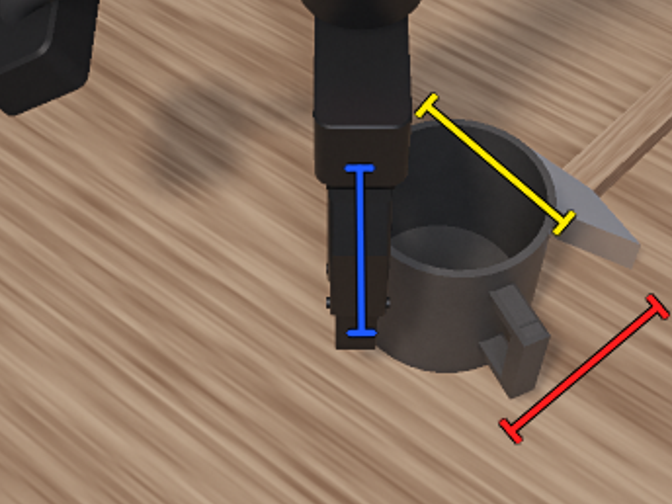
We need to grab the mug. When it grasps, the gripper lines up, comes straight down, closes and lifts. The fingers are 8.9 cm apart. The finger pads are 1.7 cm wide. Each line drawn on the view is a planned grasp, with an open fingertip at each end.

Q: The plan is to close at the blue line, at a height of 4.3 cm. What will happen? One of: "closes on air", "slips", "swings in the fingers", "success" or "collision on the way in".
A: slips
